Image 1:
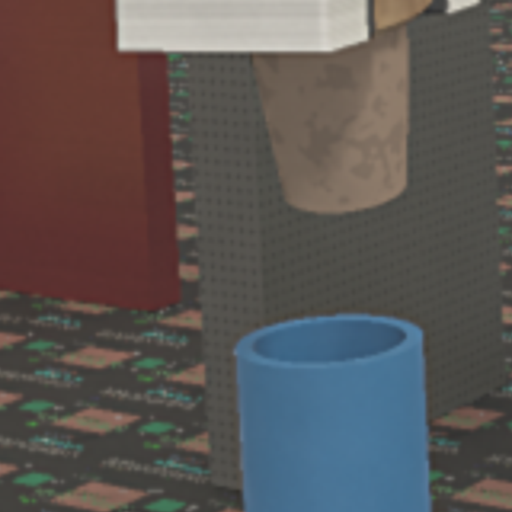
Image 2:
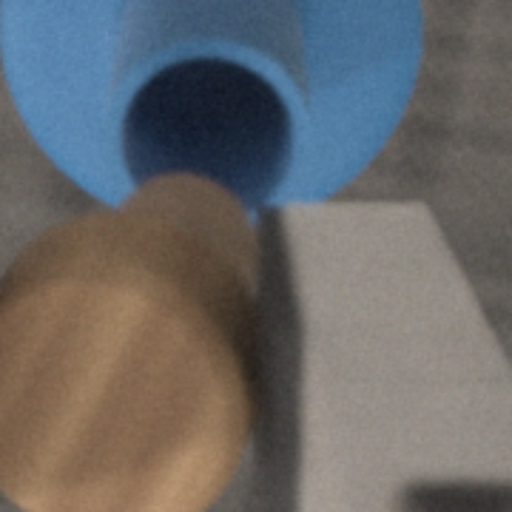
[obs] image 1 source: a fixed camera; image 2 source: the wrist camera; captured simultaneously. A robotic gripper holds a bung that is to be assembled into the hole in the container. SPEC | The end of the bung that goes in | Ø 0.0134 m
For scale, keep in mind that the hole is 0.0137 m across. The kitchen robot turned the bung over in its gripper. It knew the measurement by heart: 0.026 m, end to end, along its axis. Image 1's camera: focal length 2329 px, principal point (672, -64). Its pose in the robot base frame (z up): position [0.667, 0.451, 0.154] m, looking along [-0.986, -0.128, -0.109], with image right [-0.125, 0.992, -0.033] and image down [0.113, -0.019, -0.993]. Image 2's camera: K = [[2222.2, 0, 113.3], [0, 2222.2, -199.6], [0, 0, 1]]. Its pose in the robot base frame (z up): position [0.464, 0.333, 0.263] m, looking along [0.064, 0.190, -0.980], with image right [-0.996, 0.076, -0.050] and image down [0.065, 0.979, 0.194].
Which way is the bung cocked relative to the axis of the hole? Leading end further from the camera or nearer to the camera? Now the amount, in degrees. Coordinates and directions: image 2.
1° nearer

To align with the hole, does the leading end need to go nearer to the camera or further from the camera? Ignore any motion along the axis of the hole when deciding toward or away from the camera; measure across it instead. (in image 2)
Nearer

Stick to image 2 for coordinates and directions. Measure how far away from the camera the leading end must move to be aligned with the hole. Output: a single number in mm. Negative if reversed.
-2.8

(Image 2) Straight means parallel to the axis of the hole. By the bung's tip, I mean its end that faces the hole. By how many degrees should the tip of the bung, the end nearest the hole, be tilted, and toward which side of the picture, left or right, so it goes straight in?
11° to the left
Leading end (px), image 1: (345, 187)
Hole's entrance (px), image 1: (329, 340)
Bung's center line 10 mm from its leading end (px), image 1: (333, 81)
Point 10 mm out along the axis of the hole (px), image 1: (324, 231)
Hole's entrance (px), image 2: (207, 140)
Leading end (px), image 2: (185, 244)
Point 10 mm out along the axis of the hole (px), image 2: (206, 186)
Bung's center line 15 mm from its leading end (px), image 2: (136, 332)
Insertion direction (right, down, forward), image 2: [0.05, -0.19, 0.98]
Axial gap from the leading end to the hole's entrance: 14.4 mm
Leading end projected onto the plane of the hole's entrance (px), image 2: (188, 173)
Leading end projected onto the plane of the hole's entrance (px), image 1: (353, 346)
